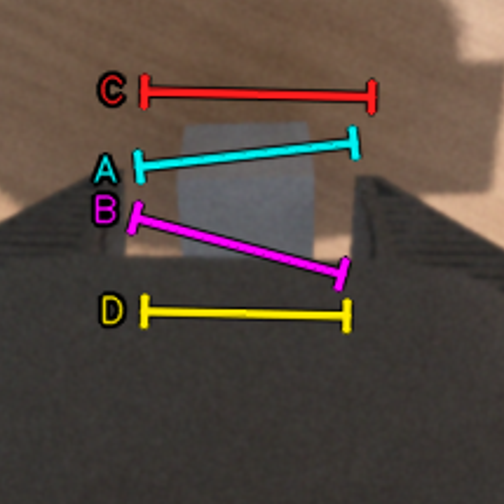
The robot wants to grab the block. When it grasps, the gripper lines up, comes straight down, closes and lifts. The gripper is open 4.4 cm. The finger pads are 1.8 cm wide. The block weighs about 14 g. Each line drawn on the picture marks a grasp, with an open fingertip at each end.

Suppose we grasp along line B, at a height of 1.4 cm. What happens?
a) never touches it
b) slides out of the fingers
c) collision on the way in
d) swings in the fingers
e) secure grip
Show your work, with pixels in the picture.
Open fingertips: (135, 217) and (342, 274)
Way in: clear.
The fingers overlap it by 1.0 cm from their tips.
Width at the pads: 2.9 cm
Once gripped, the pads press on it about 10° from head-on.
Weight: about 14 g
Center of mass: (247, 206), 0.8 cm horizontally from the middle of where it's gripped
The pads can hold that.
Answer: e
